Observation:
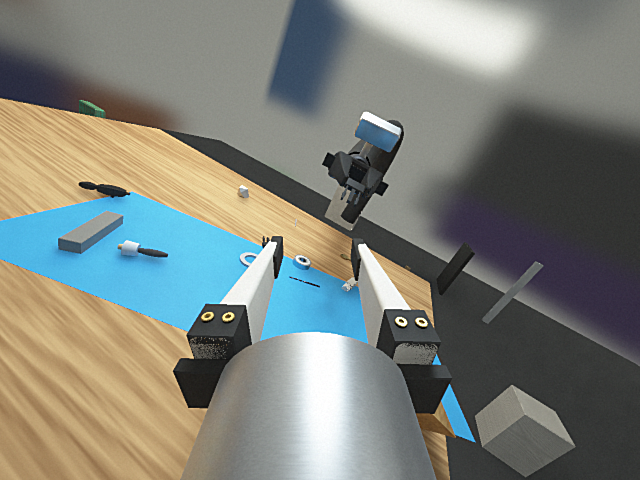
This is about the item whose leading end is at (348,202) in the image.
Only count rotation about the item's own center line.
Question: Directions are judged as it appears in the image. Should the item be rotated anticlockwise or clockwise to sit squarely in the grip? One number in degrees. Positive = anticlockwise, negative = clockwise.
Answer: 0.0
